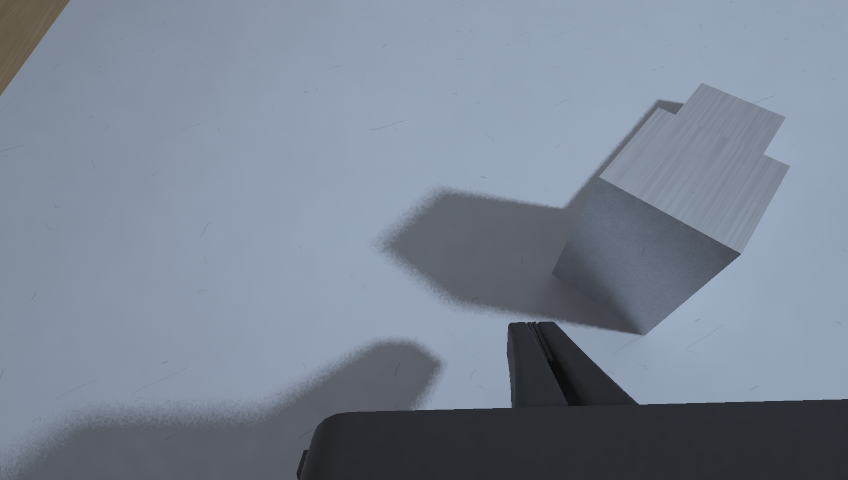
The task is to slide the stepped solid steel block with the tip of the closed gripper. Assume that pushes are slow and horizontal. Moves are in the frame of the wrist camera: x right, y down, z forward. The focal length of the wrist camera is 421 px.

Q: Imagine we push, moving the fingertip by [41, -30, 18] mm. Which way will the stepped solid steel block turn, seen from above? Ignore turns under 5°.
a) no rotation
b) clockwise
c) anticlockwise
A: a
